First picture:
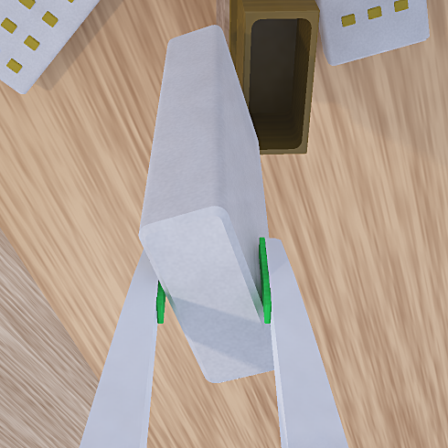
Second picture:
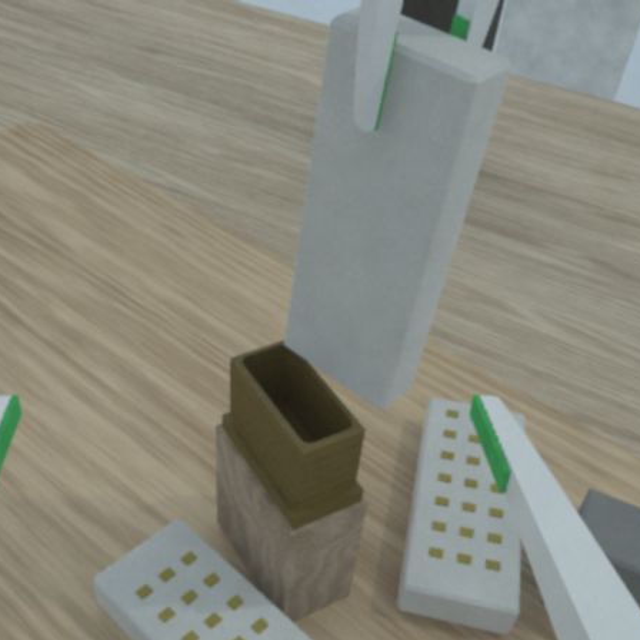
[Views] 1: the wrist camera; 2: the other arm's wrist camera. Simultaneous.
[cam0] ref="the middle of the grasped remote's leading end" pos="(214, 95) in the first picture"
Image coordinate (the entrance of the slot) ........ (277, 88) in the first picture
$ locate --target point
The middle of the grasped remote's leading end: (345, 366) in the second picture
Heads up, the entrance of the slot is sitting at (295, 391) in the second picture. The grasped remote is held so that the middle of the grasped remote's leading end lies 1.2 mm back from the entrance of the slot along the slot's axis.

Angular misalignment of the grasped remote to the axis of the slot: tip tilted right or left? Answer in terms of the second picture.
left
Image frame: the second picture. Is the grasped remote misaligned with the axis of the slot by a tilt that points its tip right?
no
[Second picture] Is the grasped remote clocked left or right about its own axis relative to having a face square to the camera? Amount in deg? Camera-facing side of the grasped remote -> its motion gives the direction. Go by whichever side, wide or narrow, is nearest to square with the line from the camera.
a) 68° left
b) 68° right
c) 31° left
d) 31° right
c
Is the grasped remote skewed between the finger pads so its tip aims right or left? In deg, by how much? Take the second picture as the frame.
0°
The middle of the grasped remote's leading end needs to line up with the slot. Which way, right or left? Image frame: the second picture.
left
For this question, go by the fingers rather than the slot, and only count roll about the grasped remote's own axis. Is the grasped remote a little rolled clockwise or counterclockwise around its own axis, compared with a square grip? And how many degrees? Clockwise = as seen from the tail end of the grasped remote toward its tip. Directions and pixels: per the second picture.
counterclockwise, 18°
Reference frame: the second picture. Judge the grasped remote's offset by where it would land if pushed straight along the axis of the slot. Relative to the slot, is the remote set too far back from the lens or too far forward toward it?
Too far back from the lens, 12 mm.
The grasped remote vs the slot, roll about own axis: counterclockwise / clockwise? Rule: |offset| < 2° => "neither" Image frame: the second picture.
counterclockwise
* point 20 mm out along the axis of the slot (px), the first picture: (286, 118)
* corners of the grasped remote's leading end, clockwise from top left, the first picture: (170, 42), (217, 26), (255, 143), (212, 156)
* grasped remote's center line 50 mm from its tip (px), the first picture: (215, 178)
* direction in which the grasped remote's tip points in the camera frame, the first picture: [0.00, -0.59, 0.81]
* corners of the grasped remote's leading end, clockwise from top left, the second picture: (285, 345), (314, 327), (408, 388), (380, 410)
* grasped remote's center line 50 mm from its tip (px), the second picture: (377, 226)
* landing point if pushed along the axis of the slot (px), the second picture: (345, 369)
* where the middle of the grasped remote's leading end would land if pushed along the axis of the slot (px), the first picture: (214, 93)
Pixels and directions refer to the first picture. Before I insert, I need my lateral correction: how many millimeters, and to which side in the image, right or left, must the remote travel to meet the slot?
19 mm, right
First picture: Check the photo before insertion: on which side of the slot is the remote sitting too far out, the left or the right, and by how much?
The left, 19 mm
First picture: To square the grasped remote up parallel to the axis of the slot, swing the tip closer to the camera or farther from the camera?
closer
